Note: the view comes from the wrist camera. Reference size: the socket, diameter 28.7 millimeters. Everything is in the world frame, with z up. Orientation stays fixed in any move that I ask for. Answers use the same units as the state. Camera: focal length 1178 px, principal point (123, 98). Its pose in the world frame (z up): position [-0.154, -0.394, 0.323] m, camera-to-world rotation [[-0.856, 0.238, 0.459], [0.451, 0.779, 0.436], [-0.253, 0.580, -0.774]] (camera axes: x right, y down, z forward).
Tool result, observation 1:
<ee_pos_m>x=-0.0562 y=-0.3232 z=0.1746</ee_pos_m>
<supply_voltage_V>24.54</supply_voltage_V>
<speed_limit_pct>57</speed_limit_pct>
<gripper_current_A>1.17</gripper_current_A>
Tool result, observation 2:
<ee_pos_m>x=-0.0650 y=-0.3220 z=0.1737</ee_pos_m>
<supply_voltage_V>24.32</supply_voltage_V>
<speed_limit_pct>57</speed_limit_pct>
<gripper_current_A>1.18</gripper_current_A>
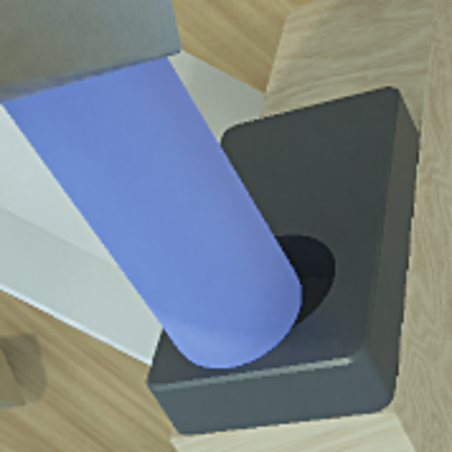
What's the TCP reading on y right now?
-0.3220 m

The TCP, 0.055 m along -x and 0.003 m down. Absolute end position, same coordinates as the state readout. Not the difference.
x=-0.1200 y=-0.3220 z=0.1707

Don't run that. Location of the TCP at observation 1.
x=-0.0562 y=-0.3232 z=0.1746
